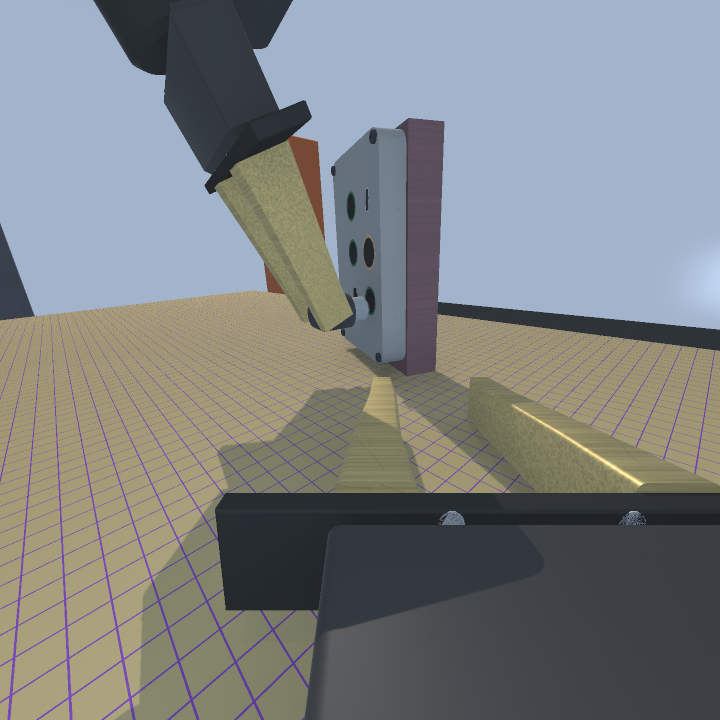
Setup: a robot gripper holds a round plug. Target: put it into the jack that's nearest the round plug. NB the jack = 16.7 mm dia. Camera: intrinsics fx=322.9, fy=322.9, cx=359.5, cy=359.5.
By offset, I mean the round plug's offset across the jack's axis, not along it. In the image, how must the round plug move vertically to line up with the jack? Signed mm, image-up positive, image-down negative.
+4.3 mm
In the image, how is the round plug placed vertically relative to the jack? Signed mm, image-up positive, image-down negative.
-4.3 mm
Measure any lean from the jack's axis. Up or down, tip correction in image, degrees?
Down 2.2°
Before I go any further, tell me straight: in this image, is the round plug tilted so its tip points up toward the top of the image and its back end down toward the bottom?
Yes
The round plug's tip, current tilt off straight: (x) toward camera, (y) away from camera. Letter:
y
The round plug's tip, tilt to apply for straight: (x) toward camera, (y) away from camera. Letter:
x
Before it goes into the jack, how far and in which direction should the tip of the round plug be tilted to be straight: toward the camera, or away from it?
10.9° toward the camera
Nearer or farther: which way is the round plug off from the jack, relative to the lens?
Farther
